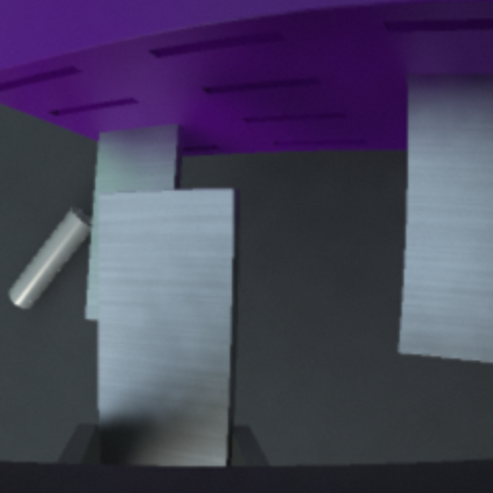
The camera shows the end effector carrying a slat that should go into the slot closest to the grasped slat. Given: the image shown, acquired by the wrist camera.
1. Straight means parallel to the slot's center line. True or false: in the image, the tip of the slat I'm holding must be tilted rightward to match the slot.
True
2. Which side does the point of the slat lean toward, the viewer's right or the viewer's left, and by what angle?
The viewer's left, 3.1°
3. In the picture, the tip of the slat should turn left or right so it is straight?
right
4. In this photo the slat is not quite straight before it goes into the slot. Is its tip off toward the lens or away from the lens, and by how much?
Toward the lens, 5.1°
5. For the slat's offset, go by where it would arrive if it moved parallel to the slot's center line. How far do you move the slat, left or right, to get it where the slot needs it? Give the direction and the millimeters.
7 mm right
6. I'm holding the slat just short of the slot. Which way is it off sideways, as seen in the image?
Left.
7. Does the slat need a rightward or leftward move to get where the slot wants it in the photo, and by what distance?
Rightward, 7 mm
